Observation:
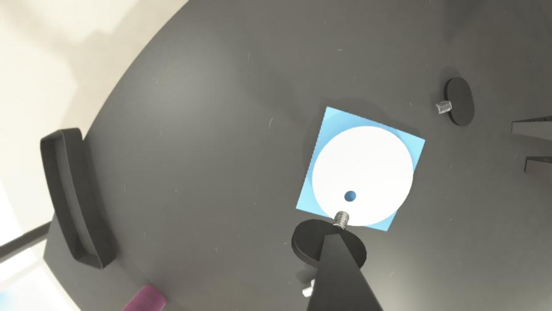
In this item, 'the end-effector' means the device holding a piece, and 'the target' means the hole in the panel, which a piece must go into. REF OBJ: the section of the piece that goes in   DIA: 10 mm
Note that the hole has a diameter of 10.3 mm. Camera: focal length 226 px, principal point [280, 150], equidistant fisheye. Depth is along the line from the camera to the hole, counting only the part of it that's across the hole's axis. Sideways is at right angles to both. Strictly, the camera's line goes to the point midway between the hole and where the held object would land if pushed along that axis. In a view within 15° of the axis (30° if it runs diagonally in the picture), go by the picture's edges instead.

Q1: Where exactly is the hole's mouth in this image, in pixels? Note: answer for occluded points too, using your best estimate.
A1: [350, 196]
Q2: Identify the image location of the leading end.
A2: [342, 216]
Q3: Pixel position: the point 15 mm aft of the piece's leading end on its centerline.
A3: [336, 230]
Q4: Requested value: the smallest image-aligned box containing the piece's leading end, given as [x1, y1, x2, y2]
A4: [335, 210, 349, 221]
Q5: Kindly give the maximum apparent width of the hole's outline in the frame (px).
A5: 13 px
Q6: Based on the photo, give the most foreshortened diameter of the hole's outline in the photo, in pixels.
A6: 11 px
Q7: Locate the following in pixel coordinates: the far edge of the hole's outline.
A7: [351, 201]
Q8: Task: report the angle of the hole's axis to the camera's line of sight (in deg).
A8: 26°
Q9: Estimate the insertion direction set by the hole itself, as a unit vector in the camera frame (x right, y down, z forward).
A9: [0.13, -0.22, 0.97]
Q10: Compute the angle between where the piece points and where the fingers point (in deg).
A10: 22°
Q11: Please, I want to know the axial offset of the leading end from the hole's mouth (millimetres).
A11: 33 mm
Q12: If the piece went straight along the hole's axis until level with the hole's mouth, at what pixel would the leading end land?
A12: [337, 196]
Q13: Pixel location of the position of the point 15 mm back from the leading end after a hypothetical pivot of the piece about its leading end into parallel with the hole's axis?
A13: [345, 228]
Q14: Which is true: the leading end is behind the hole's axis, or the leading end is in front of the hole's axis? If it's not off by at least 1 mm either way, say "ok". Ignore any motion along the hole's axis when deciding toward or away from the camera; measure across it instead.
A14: In front
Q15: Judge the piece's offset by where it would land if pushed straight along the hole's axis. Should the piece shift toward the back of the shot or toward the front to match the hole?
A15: Toward the back
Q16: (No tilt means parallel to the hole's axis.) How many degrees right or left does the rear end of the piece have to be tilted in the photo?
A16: 22° right.
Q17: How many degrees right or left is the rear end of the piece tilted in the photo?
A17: 22° left.
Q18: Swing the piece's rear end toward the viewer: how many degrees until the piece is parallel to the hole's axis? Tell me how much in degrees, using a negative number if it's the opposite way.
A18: 2
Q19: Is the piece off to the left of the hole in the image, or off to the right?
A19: It's off to the left.
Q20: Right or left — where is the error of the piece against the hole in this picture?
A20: Left
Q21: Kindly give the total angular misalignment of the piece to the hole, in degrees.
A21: 22°
